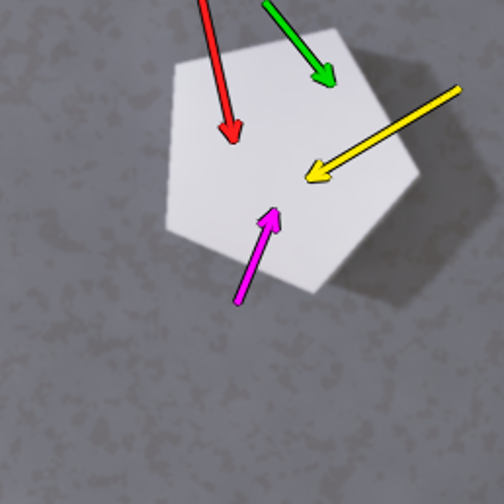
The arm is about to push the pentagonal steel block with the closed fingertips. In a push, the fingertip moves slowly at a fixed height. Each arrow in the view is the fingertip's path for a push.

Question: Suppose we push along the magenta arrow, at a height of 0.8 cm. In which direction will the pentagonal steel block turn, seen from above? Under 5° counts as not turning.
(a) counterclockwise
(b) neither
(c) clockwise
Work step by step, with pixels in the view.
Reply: The push goes from (237, 302) to (274, 212).
In the view, it goes mostly up.
The center of mass is at (290, 161). Projected to the push's height, it's at (294, 162).
The push's line passes through the center of mass.
Pushing up, through the center of mass, slides it with almost no turn.
Answer: b
